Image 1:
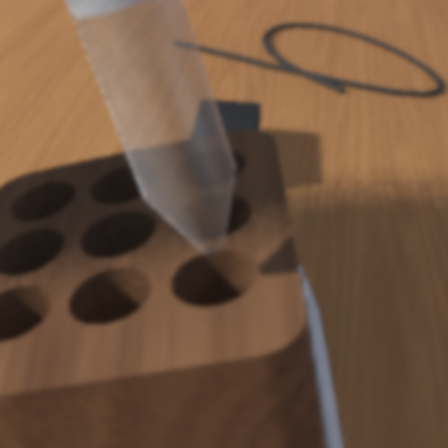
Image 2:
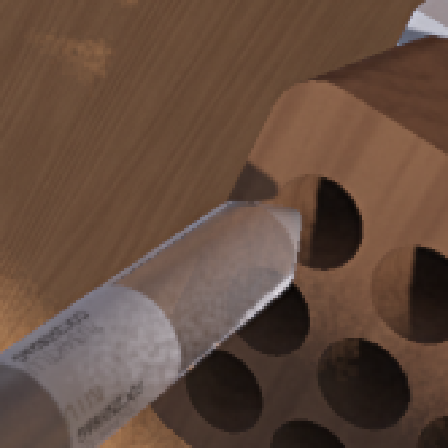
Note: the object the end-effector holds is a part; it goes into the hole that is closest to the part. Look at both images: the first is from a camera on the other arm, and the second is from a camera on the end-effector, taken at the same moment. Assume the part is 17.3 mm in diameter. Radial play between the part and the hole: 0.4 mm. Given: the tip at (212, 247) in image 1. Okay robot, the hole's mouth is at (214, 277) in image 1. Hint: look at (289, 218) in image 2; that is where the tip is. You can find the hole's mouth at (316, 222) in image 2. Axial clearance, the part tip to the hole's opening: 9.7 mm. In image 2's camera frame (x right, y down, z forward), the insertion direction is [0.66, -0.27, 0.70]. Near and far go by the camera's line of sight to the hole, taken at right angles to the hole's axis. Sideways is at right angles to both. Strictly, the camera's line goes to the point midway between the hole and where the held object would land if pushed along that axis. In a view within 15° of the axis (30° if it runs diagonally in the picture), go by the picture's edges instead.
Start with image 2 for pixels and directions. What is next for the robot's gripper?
Swing the part's rear end 5° up in the image, pivoting on its tip. Move the part 2.9 mm down in the image and 2.1 mm away from the camera. Then push it straight in.

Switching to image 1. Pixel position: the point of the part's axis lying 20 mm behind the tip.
(181, 158)

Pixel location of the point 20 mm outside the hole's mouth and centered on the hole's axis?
(192, 195)

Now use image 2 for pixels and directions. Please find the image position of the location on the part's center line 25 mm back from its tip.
(218, 272)

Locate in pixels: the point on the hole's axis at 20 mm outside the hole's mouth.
(258, 255)

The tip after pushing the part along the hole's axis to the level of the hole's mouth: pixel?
(316, 203)

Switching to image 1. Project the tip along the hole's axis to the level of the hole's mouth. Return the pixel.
(222, 286)
